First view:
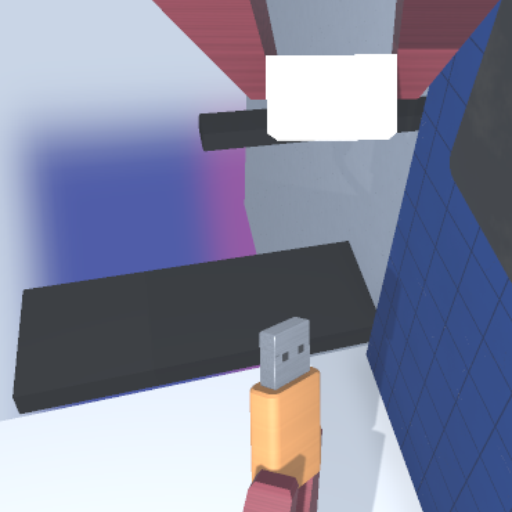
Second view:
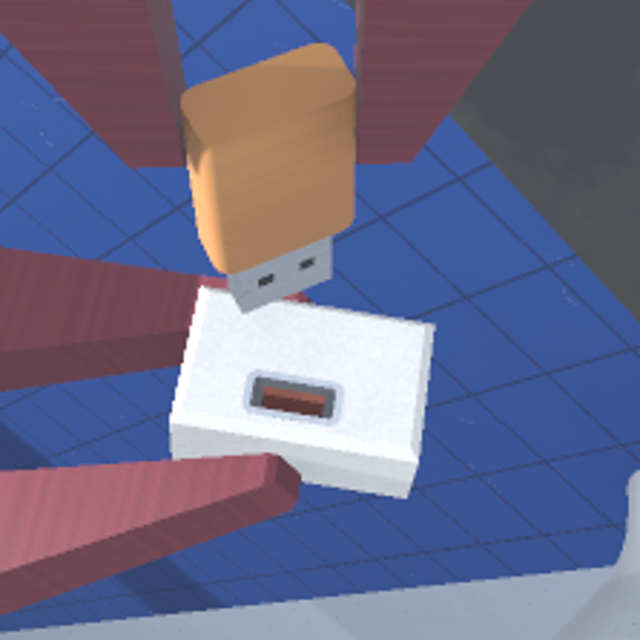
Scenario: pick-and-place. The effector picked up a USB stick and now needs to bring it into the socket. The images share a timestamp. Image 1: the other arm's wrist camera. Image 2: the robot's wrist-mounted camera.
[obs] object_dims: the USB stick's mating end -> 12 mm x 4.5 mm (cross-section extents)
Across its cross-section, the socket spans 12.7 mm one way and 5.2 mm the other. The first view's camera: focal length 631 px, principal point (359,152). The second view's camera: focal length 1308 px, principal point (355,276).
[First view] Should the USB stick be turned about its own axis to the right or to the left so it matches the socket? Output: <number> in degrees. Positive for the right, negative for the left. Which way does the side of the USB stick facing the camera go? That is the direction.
34
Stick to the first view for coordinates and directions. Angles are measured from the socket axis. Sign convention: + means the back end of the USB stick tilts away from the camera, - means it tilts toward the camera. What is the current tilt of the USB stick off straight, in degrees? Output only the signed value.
-4
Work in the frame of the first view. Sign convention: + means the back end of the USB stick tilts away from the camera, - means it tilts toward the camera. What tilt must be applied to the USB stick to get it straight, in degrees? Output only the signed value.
+4
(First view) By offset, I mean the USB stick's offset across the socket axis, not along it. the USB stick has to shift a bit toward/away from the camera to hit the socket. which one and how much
away, 2 mm
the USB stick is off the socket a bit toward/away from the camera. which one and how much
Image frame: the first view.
toward, 2 mm
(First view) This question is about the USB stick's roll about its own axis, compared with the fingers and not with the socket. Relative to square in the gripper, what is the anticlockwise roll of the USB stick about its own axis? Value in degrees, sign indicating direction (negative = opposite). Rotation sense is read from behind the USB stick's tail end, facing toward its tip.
25
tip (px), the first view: (285,325)
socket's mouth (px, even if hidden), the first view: (309,130)
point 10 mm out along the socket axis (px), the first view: (310,176)
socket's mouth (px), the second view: (293,397)
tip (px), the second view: (280,282)
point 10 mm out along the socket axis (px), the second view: (296,367)
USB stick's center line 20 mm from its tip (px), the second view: (274,186)
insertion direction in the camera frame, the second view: [-0.09, 0.52, 0.85]
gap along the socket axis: 43 mm
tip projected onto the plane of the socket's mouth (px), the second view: (268,430)
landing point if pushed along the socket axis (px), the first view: (279,132)
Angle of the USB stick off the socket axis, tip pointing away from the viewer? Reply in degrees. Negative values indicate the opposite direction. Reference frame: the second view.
0
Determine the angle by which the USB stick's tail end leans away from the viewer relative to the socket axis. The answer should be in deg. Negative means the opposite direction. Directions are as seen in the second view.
0
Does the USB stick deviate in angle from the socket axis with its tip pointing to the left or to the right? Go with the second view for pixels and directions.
right
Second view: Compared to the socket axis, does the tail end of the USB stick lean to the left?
yes
